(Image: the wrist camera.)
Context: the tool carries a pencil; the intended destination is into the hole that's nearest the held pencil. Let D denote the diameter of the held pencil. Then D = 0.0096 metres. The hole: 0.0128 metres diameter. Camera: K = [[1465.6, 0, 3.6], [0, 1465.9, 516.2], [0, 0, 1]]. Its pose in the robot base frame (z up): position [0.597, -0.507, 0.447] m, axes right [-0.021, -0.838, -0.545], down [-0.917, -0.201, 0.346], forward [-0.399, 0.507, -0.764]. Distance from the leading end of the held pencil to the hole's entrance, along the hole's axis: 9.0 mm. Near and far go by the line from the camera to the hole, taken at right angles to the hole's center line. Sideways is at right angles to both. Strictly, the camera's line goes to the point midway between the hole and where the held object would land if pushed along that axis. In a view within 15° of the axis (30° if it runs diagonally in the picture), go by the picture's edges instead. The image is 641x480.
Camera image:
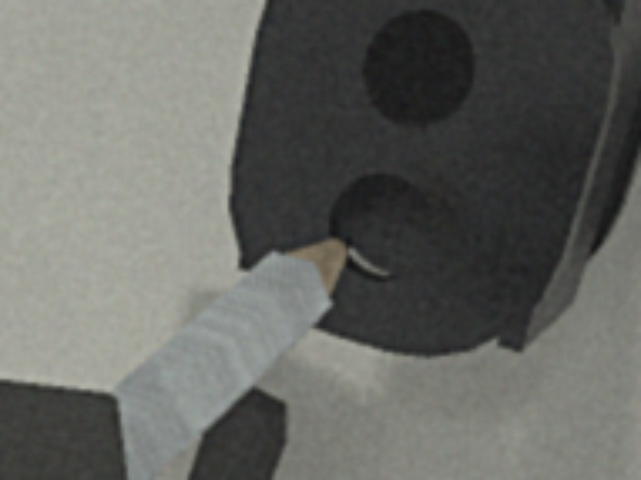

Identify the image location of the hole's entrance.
(380, 228)
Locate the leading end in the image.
(349, 239)
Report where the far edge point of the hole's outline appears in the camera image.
(335, 252)
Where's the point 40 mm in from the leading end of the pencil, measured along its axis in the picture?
(176, 396)
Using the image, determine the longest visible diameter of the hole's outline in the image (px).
108 px
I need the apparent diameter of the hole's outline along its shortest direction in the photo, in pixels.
104 px
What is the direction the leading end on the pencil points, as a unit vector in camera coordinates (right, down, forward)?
[0.57, -0.50, 0.65]
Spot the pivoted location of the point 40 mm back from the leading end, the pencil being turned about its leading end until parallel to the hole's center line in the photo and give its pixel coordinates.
(191, 325)
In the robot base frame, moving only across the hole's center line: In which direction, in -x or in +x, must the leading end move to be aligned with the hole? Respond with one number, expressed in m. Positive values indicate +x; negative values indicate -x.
-0.0005
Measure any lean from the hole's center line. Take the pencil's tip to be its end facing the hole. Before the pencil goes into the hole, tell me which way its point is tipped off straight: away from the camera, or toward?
Toward
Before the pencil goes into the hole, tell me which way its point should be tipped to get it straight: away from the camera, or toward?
Away
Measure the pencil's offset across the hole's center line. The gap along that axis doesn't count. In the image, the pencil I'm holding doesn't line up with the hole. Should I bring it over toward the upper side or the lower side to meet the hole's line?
lower
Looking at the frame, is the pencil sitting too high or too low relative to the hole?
Too high
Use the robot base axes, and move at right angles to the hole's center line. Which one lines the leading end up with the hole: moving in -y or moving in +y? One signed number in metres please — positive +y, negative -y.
-0.0004
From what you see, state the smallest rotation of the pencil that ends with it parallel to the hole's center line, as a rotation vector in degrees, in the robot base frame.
[3, 11, 0]
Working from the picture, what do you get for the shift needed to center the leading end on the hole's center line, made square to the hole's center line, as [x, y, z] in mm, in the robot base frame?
[-0.5, -0.4, 0.0]
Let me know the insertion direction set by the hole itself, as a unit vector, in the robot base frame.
[0.00, 0.00, -1.00]
